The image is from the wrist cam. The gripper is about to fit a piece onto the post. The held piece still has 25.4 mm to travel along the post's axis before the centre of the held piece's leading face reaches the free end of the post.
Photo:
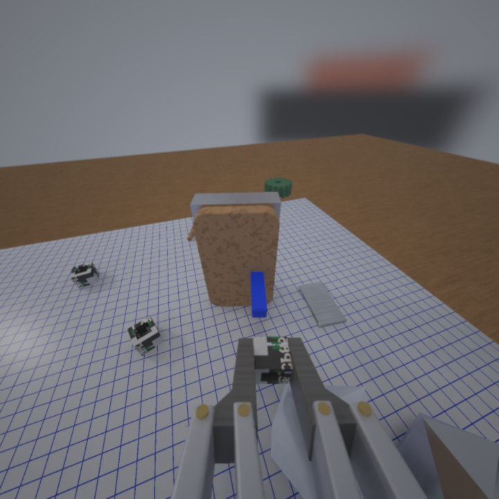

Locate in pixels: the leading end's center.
x=268, y=344
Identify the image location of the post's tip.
x=259, y=314
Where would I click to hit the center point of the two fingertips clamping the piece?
x=269, y=351
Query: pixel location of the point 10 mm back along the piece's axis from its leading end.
x=270, y=362
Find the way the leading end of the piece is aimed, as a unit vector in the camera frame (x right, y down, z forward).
[-0.02, -0.62, 0.79]
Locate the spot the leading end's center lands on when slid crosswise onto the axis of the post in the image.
x=261, y=350
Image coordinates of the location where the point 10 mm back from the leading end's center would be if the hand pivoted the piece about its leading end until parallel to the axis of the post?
x=270, y=362
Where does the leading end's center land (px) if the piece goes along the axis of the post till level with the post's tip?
x=265, y=308
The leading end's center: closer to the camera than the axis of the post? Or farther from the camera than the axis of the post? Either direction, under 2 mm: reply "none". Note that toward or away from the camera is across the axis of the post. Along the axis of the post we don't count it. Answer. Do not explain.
closer
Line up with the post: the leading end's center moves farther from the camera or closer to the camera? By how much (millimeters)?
7 mm farther
